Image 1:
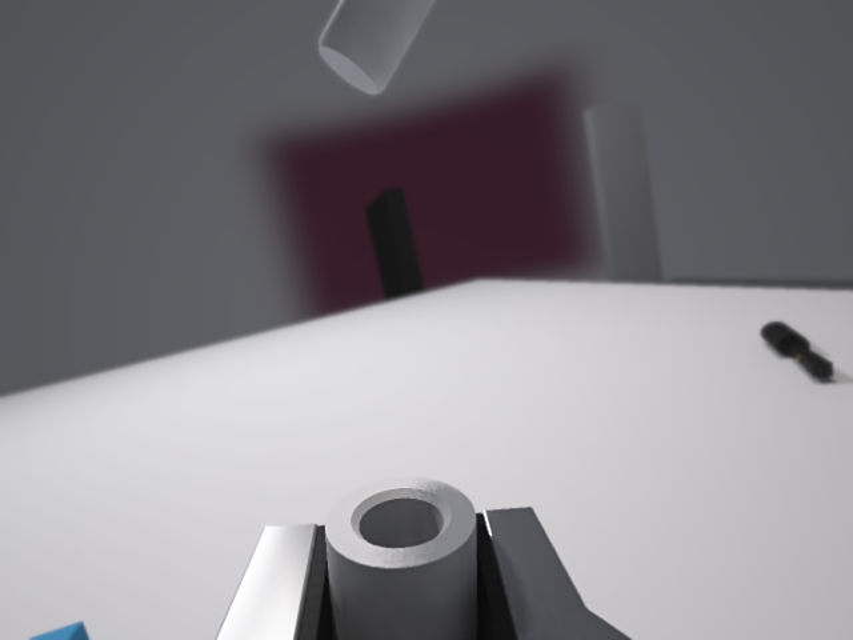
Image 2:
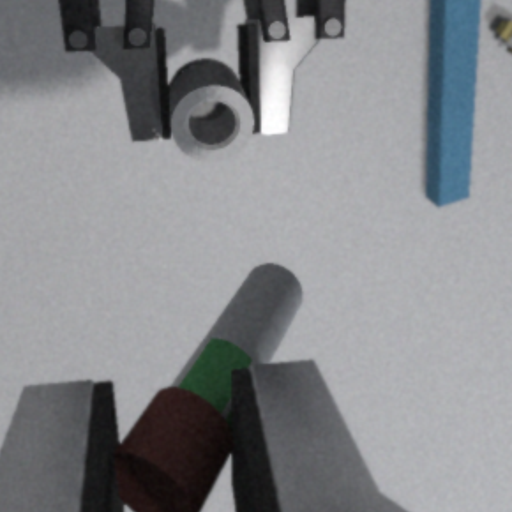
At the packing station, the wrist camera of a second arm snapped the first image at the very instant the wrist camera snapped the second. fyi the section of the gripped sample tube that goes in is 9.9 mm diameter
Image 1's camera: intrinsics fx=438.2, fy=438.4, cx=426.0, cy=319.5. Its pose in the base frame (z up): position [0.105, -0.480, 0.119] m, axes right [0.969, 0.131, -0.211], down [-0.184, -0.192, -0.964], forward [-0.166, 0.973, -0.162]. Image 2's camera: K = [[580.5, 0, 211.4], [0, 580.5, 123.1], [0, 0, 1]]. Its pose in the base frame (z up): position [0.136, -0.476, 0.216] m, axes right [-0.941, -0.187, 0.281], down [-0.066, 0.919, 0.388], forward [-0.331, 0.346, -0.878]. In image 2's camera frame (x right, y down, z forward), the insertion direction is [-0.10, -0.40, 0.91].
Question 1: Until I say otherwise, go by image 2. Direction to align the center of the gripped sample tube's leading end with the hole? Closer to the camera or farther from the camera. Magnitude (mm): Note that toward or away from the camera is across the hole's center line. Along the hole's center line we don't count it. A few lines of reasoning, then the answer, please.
Image 2: tip at [277, 285], hole at [212, 124]
Image 1: tip at [348, 71], hole at [401, 514]
Let g be the gap along the axis, d the offset away from image 2's camera, and s the offset to the right in image 2
s ≈ 3.6 mm
In image 2 it looks 29.1 mm out along the axis: 0.42 g + 0.91 d - 0.03 s = 29.1
In image 1 it looks 53.8 mm out along the axis: 0.84 g + 0.53 d - 0.13 s = 53.8
Solving: g = 62.6 mm, d = 3.2 mm
Answer: closer, 3.2 mm
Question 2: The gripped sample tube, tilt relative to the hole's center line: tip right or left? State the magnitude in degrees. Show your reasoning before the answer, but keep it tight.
Tip at [277, 285]
30 mm back along its center line: [190, 426]
If it were straight, that would be at [327, 446]
The difference has a component of 128.5 px left
At about 7.99 px/mm, that's 128.5 / 7.99 = 16.1 mm
Its tail end leans asin(16.1 / 30) = 32° that way, so its tip points right
Answer: right, 32 degrees
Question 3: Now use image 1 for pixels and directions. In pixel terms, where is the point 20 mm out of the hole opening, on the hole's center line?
[395, 385]
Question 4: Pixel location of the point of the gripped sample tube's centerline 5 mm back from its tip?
[368, 37]
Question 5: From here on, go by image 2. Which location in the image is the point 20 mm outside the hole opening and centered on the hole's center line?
[221, 159]
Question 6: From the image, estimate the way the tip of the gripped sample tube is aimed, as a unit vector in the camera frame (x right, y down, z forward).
[0.46, -0.38, 0.80]
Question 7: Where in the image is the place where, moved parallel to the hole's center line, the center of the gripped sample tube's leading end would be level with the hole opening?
[229, 132]
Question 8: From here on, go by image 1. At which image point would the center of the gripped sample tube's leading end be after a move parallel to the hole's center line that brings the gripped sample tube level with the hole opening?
[372, 506]
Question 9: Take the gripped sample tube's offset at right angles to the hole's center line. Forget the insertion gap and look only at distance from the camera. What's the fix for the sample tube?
Move it toward the camera.
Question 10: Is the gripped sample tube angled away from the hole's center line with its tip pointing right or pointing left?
left
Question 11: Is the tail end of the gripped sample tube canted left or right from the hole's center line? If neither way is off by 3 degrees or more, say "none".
right
